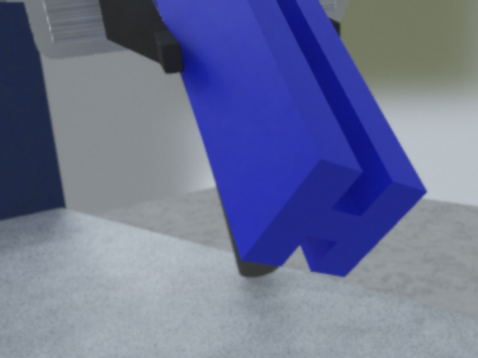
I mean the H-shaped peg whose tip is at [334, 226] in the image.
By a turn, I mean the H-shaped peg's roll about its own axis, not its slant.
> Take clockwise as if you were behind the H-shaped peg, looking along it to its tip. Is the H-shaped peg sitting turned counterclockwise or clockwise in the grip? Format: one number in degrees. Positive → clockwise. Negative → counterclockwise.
-30.3

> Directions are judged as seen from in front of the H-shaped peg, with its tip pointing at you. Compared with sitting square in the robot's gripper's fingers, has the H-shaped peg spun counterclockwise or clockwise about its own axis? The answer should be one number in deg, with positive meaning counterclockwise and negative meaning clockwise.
-30.3

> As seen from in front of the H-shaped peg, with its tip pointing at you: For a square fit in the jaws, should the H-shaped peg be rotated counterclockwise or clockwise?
Counterclockwise

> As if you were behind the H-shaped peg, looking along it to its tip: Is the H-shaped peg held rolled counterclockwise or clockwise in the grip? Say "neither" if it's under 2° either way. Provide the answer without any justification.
Counterclockwise
